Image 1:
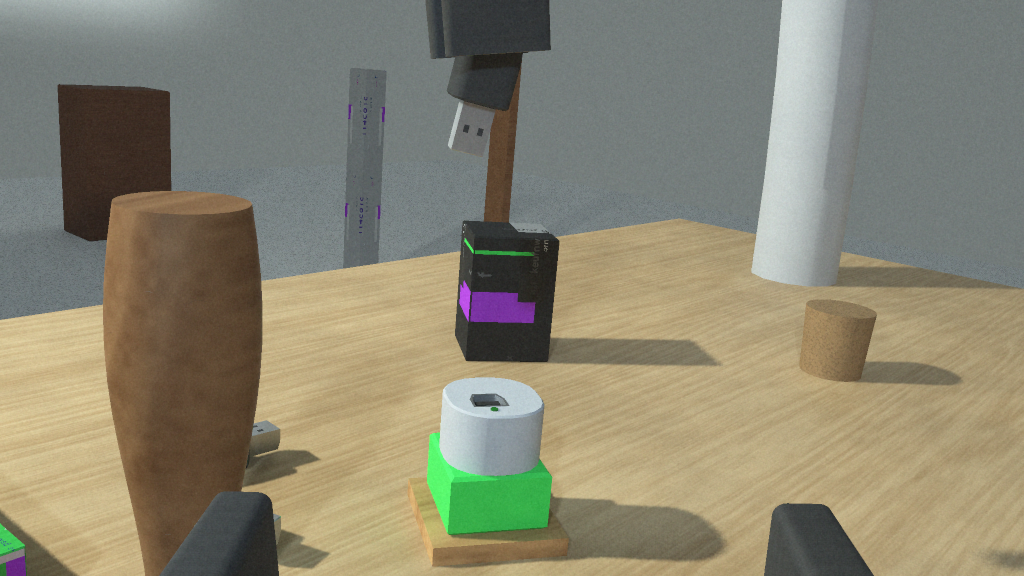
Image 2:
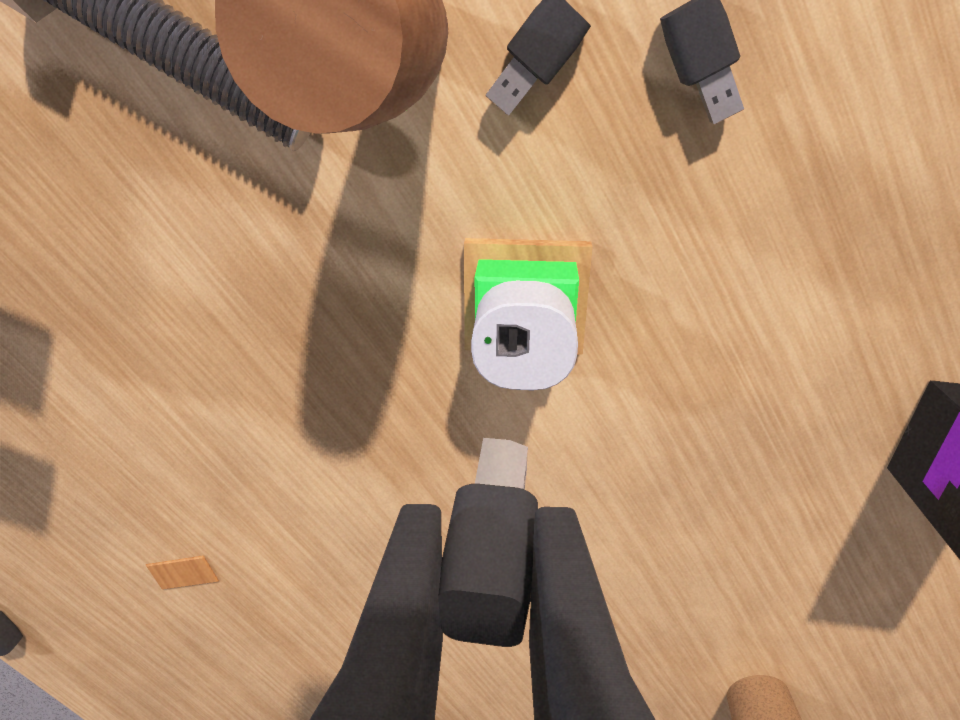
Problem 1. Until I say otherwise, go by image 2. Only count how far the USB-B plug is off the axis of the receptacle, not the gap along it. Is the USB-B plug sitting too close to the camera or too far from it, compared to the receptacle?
Too close
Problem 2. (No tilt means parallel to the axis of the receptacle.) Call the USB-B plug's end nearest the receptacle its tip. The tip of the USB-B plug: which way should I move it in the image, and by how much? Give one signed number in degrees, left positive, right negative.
4°
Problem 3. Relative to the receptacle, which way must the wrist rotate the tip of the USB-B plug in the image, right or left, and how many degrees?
Left, 4 degrees
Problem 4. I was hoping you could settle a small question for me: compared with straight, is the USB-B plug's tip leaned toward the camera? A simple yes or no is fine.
Yes
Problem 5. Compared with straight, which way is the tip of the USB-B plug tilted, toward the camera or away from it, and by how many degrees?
Toward the camera, 11°
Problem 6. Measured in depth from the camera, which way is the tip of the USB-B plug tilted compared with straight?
Toward the camera
